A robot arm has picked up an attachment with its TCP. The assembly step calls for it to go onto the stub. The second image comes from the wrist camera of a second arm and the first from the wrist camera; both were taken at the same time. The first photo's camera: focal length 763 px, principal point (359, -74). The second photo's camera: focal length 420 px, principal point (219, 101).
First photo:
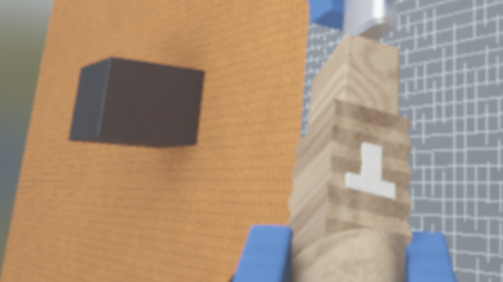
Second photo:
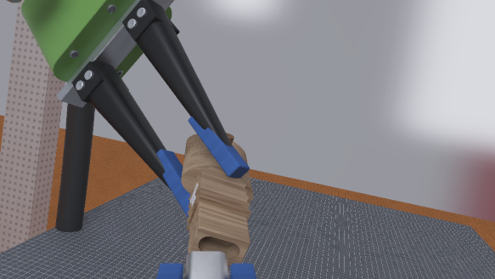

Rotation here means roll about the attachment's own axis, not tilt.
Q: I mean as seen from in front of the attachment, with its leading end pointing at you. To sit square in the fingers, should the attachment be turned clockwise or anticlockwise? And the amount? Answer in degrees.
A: clockwise, 22 deg
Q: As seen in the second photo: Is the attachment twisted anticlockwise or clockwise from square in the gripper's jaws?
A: anticlockwise
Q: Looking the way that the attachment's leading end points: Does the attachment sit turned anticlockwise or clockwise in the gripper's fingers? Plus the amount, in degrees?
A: clockwise, 22 deg
